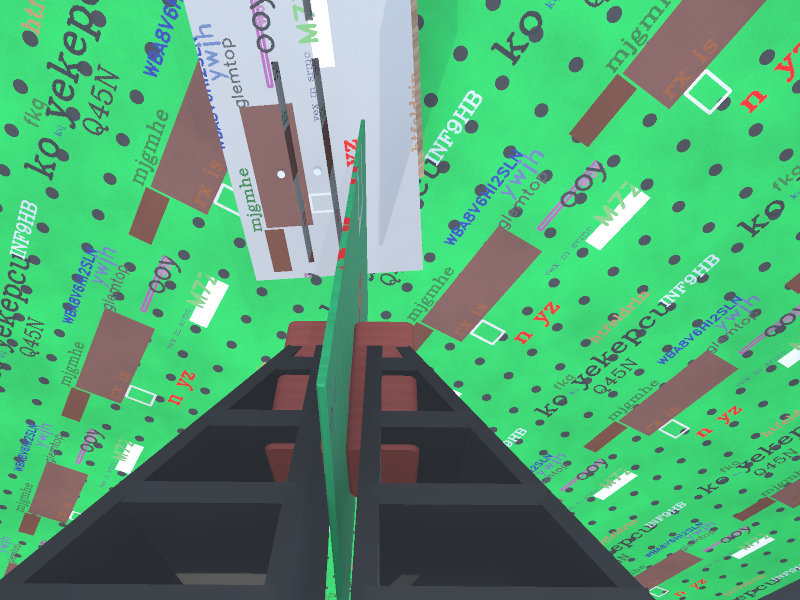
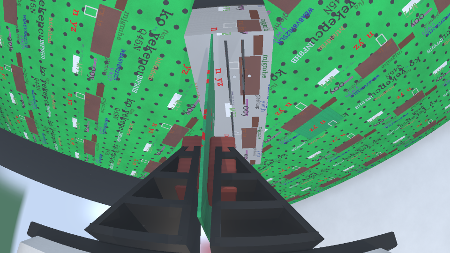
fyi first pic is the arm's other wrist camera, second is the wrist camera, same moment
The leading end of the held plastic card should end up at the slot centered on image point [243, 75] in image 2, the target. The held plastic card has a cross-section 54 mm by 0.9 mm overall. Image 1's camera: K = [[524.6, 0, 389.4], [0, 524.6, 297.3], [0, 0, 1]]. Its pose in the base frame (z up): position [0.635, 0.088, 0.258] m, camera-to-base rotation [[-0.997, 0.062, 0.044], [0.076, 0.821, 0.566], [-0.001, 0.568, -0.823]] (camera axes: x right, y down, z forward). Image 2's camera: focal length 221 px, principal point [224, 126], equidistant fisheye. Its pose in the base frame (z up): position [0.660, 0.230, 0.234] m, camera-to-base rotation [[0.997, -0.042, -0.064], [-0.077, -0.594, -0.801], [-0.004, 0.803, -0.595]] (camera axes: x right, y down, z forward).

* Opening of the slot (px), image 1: [295, 173]
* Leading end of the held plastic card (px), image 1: [365, 225]
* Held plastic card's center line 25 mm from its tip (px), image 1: [360, 277]
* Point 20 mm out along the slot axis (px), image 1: [282, 205]
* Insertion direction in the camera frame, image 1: [0.00, -0.57, 0.82]
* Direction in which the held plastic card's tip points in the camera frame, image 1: [0.00, -0.57, 0.82]
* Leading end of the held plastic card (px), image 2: [213, 74]
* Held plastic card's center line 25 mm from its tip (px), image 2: [211, 106]
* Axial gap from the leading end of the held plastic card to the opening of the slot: 11 mm
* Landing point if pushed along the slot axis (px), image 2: [214, 63]
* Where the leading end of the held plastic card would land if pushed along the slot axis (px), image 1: [366, 207]
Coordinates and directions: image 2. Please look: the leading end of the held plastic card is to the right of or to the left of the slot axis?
Left
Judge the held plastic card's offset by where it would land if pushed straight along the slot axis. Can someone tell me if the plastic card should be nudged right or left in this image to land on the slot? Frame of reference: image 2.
It should be nudged right.
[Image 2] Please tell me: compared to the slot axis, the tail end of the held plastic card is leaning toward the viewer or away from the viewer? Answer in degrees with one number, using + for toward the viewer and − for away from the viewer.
0.3
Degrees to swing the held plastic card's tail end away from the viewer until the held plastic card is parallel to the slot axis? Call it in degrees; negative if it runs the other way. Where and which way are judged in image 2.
0.3
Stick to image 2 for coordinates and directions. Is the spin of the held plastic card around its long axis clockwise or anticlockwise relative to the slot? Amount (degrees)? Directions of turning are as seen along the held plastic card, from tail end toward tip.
5.0 degrees clockwise
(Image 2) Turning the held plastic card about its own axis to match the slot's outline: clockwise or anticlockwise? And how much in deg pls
5.0 degrees anticlockwise
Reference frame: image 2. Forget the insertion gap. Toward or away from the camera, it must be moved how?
Away from the camera
